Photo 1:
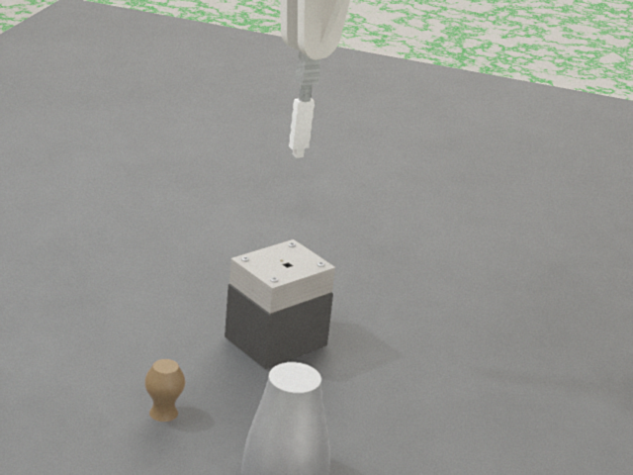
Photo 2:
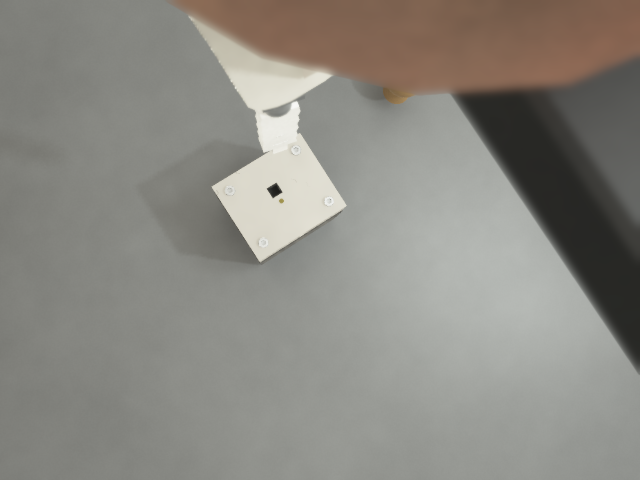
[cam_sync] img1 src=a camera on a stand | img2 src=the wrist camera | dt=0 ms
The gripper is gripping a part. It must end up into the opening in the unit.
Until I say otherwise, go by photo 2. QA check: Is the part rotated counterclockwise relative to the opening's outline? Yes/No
No
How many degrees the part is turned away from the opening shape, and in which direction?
11.9° clockwise
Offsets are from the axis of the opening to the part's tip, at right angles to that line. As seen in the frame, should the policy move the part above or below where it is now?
Below
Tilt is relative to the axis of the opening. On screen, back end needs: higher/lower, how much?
Lower, 1.8°
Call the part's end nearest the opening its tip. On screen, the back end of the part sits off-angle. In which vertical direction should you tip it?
Down
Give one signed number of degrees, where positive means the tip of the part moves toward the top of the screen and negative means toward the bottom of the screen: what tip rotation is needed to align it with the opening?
1.8
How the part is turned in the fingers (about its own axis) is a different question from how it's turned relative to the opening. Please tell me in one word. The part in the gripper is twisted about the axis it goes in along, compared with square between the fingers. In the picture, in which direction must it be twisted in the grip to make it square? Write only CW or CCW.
CCW
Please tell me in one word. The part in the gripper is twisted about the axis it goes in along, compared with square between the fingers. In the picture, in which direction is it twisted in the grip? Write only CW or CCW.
CW
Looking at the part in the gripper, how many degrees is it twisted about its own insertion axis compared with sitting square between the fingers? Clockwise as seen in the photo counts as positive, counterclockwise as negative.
11.9°
